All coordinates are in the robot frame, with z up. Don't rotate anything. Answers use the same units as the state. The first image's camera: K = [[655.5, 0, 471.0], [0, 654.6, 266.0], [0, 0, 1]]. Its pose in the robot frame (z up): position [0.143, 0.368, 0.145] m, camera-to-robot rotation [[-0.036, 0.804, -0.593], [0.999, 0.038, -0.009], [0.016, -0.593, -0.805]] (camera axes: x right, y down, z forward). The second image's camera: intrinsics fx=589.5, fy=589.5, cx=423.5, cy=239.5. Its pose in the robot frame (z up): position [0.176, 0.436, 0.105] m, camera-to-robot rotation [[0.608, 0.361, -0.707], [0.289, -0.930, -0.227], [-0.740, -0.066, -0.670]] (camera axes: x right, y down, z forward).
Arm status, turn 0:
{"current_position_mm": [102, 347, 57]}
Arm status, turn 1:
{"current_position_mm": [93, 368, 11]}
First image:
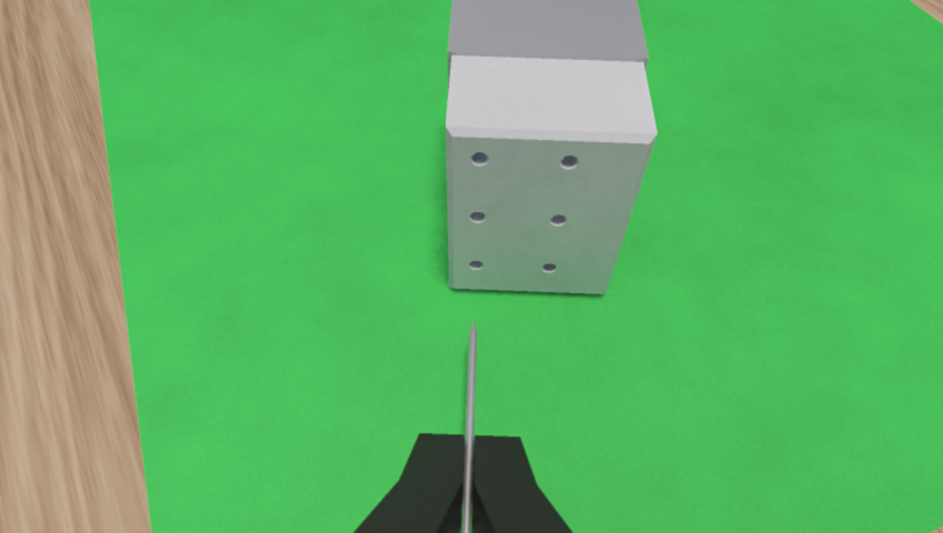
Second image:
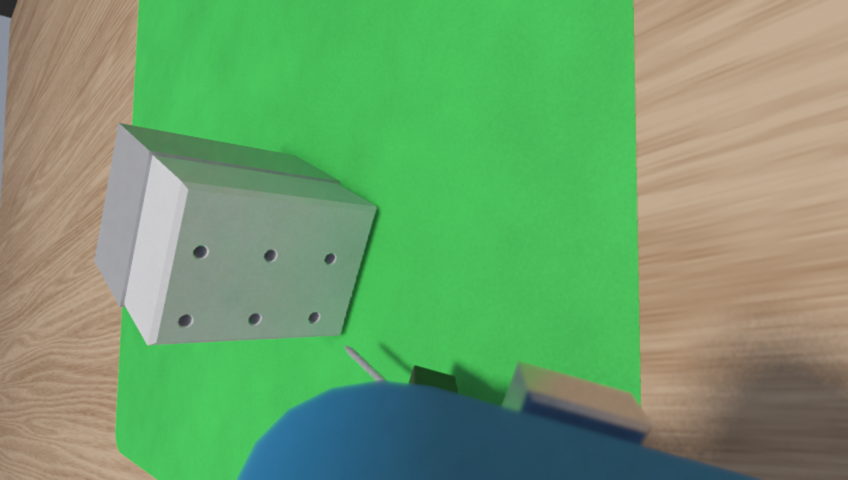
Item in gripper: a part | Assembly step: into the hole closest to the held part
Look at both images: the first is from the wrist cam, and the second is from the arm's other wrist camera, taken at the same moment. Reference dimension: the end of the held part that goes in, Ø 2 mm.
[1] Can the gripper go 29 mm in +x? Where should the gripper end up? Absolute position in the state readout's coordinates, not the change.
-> [122, 368, 11]
